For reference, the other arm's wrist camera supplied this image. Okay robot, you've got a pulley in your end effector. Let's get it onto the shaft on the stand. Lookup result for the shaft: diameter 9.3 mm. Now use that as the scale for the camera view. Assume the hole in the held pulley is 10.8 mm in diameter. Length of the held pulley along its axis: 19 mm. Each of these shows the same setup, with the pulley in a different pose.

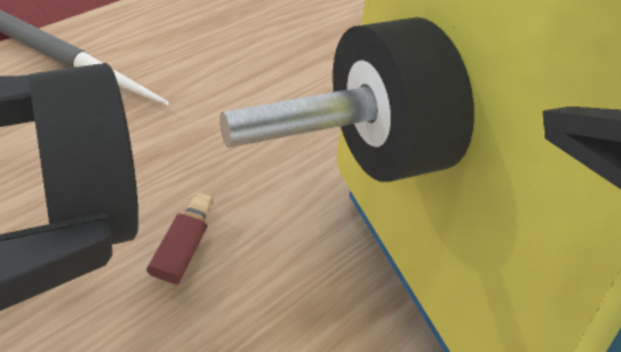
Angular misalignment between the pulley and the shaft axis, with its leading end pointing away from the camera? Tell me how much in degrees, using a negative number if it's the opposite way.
0
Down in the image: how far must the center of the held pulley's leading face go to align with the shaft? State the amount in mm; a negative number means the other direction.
0.0
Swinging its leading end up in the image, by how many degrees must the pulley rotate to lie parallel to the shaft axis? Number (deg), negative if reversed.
0
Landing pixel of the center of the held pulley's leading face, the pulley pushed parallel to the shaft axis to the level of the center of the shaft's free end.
(225, 129)

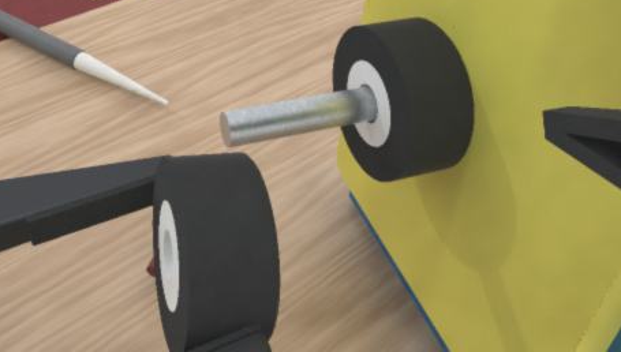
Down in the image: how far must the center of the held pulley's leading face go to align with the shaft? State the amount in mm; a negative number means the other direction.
-27.7
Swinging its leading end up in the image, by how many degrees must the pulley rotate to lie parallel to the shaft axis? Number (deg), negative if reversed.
7
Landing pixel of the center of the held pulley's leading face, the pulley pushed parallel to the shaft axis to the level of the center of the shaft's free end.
(260, 243)

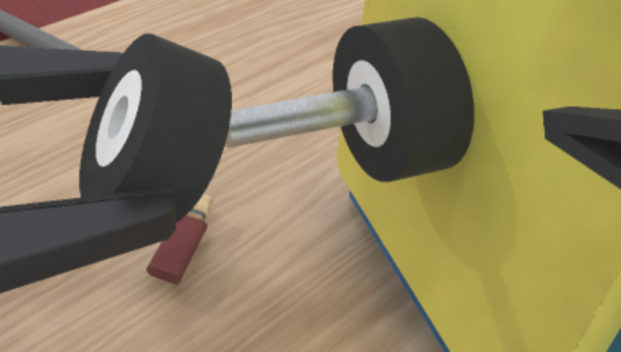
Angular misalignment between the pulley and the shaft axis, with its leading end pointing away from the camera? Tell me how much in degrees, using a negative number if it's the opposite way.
15
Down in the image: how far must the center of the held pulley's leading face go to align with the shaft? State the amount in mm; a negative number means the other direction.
-0.9
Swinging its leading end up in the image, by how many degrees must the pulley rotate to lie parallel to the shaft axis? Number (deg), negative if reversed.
26
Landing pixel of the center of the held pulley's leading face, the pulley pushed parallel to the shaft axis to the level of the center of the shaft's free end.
(227, 133)

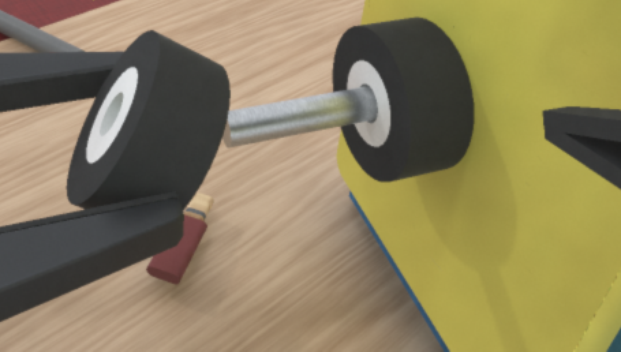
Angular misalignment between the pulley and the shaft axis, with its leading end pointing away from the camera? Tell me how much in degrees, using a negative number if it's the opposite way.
14
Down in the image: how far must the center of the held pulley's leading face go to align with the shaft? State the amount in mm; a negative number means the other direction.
-1.8
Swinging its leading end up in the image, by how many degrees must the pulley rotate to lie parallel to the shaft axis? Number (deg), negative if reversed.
32
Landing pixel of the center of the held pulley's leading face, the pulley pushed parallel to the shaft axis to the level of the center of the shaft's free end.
(233, 135)

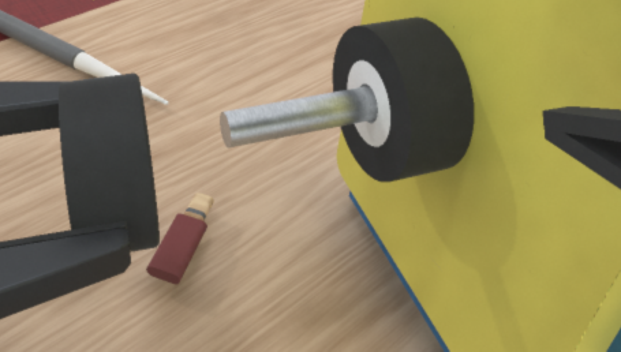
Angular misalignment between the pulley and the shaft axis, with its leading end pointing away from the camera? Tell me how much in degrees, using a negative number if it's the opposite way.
-7
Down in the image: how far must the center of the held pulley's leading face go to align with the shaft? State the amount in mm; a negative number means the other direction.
-3.2
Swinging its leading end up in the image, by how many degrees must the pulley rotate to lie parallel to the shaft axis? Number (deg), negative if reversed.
2
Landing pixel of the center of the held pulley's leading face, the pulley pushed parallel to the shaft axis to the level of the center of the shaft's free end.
(224, 143)

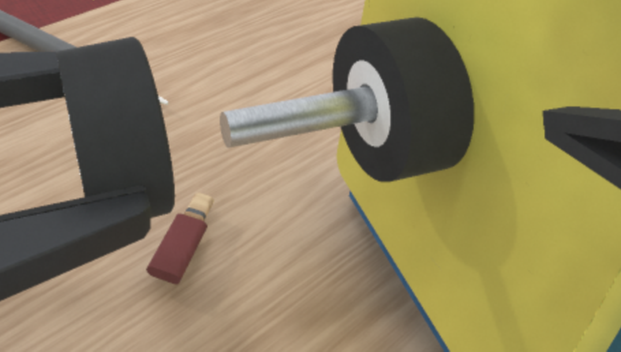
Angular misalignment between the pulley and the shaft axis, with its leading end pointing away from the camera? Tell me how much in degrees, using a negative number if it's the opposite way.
-3
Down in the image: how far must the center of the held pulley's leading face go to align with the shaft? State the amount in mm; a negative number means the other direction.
4.8
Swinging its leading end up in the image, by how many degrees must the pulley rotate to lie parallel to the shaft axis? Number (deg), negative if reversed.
-3
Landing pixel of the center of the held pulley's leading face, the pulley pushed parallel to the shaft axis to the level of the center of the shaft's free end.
(226, 109)

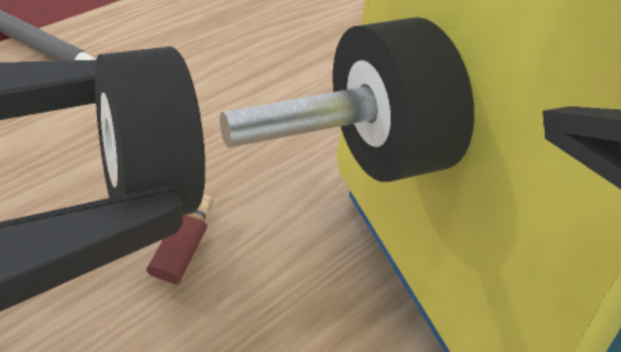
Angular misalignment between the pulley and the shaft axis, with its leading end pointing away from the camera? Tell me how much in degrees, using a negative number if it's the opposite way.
1
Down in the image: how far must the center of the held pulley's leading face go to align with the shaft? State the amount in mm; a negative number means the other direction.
2.4
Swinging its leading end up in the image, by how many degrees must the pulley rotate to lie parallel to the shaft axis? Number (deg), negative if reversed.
1
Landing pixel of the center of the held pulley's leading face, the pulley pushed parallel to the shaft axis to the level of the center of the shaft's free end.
(218, 121)

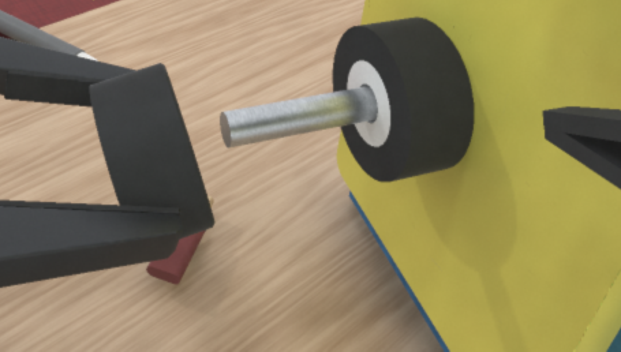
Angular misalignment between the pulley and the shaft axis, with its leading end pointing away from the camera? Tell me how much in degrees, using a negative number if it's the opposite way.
-11
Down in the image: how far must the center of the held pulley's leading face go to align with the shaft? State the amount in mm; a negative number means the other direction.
-1.5
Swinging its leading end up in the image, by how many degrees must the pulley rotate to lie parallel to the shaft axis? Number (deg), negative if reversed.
-8
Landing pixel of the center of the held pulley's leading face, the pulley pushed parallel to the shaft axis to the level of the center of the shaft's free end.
(224, 135)
